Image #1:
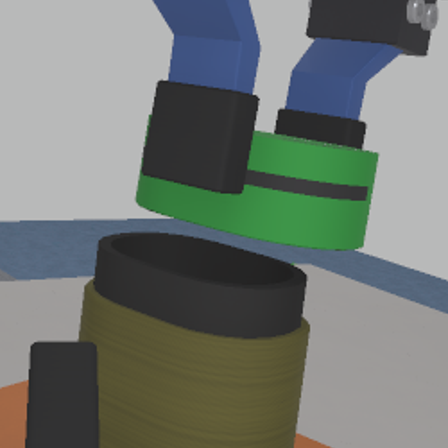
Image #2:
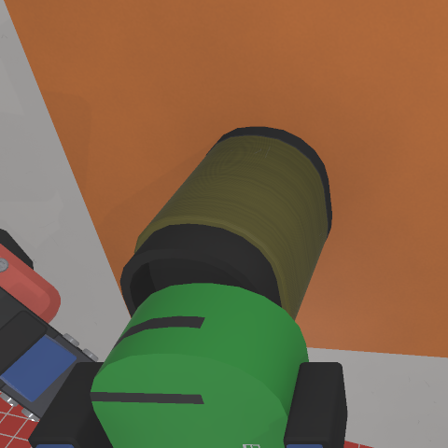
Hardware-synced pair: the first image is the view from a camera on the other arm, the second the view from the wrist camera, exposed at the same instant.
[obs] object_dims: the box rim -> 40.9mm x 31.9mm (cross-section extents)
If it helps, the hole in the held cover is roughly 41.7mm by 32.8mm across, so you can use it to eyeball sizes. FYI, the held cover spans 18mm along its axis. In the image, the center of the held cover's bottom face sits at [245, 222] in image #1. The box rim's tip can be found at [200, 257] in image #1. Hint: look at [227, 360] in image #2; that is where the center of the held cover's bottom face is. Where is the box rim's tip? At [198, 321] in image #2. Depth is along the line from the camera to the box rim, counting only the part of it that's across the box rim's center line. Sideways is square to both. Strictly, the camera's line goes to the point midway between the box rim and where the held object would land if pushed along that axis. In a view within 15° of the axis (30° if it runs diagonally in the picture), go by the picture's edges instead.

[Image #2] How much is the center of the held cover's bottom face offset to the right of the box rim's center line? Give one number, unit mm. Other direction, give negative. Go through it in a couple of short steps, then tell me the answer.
Leading end at [227, 360], box rim at [198, 321]
Gap along the axis ≈ 7.1 mm
Pushed straight on, it lands at [238, 336]
Its miss has a component of 42.3 px to the right
Scale that way ≈ 4.57 px/mm
Offset = 42.3 / 4.57 = 9.3 mm
=> +9.3

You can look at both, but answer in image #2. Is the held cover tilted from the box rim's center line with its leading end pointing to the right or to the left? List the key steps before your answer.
Leading end at [227, 360]
10 mm back along its center line: [211, 399]
If it were straight, that would be at [208, 399]
The difference has a component of 2.9 px to the right
At about 5.06 px/mm, that's 2.9 / 5.06 = 0.6 mm
Its rear end leans asin(0.6 / 10) = 3° that way, so its leading end points to the left
=> Left
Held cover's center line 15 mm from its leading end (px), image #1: [257, 148]
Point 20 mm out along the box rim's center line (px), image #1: [213, 156]
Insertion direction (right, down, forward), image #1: [-0.11, 0.99, 0.08]
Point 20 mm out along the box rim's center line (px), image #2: [156, 395]
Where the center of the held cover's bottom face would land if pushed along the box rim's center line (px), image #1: [240, 257]

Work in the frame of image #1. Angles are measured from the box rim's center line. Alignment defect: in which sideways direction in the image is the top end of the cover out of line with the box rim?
Right

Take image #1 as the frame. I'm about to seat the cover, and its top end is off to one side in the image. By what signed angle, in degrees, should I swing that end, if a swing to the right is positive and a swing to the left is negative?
-2°
